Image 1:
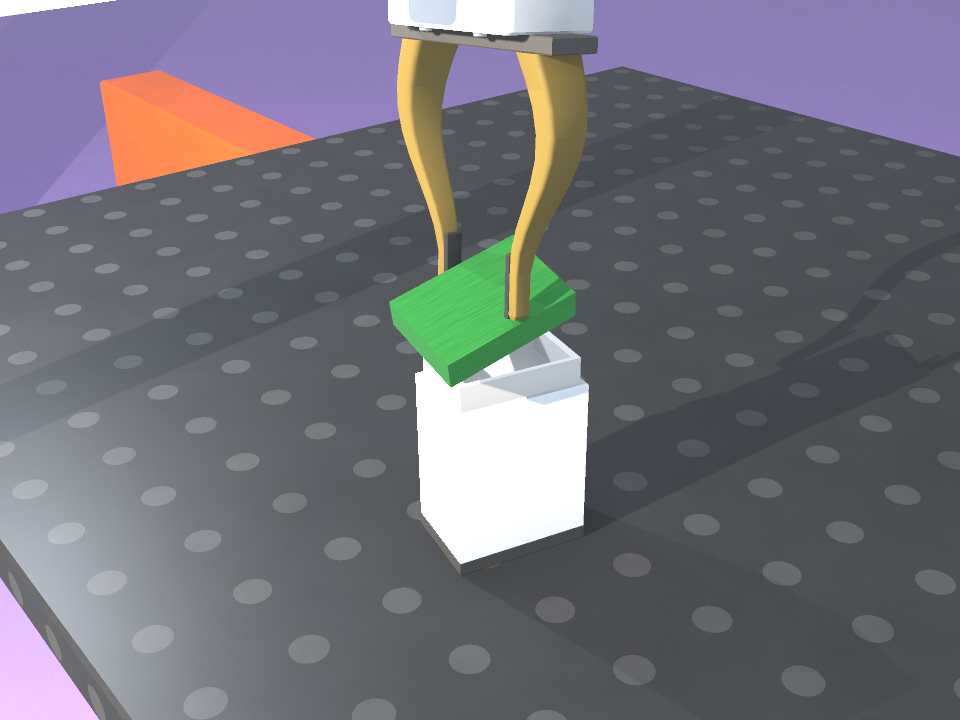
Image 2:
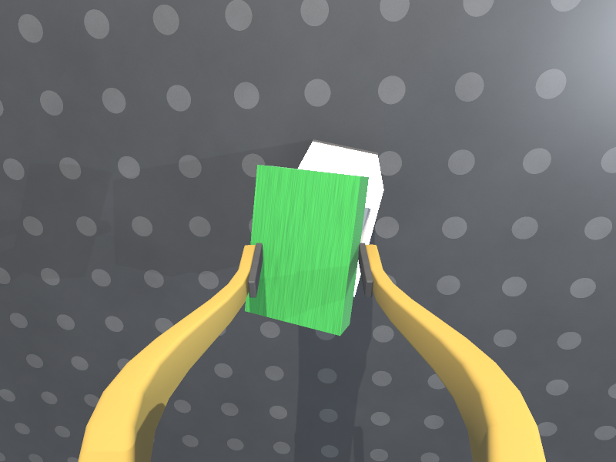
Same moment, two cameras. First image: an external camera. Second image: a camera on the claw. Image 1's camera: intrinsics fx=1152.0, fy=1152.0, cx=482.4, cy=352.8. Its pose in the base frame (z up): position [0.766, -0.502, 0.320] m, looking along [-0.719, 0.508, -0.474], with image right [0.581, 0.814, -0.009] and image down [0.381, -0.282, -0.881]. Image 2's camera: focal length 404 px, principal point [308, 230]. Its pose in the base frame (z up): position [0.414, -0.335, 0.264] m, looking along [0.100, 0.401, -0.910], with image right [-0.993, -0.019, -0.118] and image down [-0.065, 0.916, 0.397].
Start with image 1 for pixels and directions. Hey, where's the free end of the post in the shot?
[501, 353]

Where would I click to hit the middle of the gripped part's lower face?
[484, 320]

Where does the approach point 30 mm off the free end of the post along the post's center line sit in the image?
[501, 288]

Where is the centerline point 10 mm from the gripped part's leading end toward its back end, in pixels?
[482, 303]

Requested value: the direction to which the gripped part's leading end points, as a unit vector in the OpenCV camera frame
[0.07, 0.65, 0.76]

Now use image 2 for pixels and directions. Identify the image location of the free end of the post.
[325, 248]

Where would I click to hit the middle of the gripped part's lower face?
[310, 244]

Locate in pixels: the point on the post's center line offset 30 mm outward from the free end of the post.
[319, 280]

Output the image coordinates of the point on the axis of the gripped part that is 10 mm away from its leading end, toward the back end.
[301, 247]

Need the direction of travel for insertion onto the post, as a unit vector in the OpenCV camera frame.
[0.12, -0.40, 0.91]

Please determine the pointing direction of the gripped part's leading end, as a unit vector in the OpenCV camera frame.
[0.36, -0.11, 0.92]

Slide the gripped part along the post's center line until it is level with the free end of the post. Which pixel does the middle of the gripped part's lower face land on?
[315, 224]

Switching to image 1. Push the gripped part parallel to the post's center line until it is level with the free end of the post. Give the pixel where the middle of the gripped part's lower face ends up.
[484, 366]

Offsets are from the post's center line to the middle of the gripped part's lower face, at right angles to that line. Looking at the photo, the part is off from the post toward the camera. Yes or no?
Yes

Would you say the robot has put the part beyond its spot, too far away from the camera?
No

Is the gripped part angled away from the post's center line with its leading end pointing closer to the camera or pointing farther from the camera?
Farther

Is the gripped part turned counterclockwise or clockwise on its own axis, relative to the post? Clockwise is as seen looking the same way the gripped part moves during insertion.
Counterclockwise

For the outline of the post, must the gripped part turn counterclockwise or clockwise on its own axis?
Clockwise

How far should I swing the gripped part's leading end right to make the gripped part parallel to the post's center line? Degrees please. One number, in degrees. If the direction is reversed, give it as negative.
-3.3

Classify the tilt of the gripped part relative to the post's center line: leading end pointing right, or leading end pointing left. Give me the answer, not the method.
Right

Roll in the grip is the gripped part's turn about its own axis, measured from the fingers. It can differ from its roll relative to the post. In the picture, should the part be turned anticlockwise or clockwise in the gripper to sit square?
anticlockwise

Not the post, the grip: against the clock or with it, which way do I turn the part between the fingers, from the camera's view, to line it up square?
against

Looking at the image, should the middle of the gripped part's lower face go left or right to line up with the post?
Right

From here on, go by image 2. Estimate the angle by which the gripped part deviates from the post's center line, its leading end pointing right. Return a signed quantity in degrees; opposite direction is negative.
+17.4

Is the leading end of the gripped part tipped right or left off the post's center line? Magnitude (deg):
17.4 degrees right
